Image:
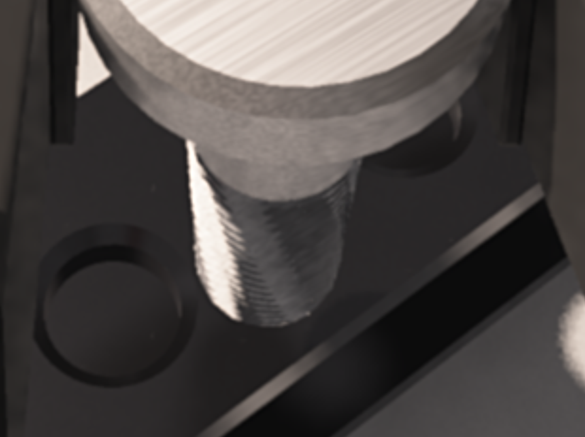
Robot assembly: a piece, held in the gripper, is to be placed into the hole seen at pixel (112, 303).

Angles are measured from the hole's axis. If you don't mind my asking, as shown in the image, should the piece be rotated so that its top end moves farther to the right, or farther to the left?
Its top end should move 2° farther to the right.
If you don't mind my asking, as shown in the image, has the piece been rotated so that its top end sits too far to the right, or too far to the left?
Its top end sits 2° too far to the left.
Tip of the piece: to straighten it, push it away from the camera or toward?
Toward
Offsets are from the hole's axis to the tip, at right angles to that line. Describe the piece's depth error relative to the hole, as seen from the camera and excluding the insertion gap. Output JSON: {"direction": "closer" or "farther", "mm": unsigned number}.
{"direction": "closer", "mm": 0.6}
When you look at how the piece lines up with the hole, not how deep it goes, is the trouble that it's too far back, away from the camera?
No
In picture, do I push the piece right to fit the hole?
No
